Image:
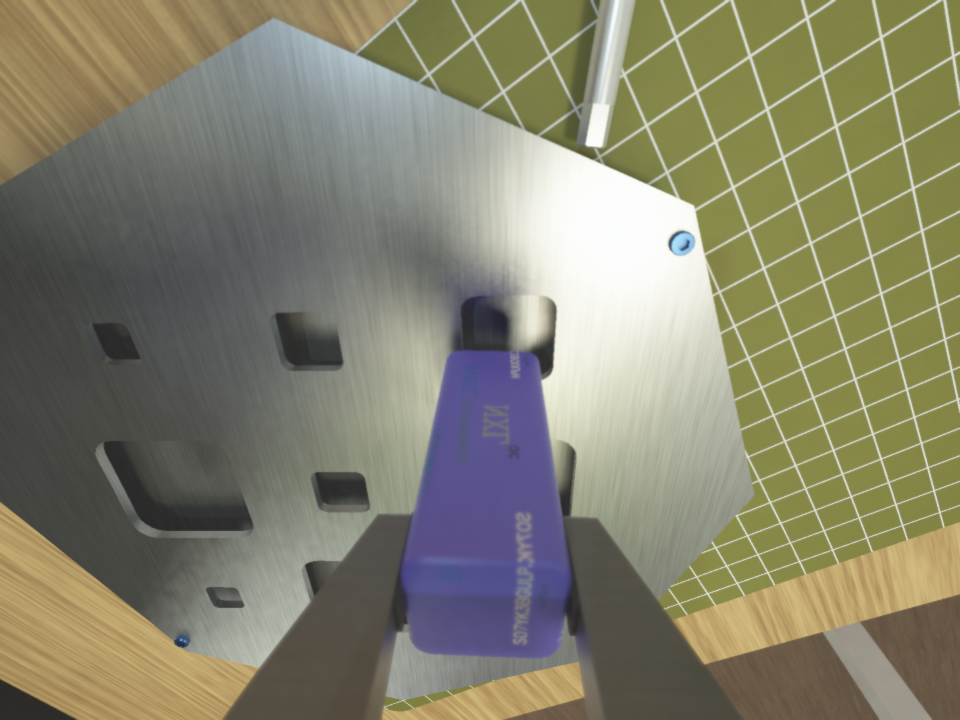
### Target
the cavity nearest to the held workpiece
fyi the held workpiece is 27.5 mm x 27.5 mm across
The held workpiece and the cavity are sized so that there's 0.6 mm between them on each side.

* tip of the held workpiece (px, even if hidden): [492, 389]
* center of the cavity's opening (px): [508, 340]
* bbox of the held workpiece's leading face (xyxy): [448, 351, 537, 424]
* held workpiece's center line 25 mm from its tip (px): [490, 442]
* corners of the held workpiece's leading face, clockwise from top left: [448, 351], [537, 352], [532, 424], [450, 422]
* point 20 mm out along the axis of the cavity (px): [510, 372]
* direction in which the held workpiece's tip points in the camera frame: [0.04, -0.50, 0.87]
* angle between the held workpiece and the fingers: 2°
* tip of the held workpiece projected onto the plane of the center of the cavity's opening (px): [492, 378]
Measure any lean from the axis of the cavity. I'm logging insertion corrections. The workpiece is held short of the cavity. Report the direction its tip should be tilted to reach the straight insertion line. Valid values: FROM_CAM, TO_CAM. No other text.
FROM_CAM
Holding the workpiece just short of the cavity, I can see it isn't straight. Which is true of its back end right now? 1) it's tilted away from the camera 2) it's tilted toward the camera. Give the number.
1
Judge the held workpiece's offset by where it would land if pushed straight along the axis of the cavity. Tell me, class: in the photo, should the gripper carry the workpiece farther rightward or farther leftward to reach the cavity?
It should carry it farther rightward.
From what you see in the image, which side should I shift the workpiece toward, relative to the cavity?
The right
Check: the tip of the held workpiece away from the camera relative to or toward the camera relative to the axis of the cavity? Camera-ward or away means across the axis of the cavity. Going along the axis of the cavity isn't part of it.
away
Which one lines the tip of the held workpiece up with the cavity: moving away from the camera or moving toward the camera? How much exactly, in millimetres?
13.2 mm toward
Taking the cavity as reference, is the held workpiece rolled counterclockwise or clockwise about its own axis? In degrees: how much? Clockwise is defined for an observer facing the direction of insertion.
1° clockwise
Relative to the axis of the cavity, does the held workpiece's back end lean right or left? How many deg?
1° left
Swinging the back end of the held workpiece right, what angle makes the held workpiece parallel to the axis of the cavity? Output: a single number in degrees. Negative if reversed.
1
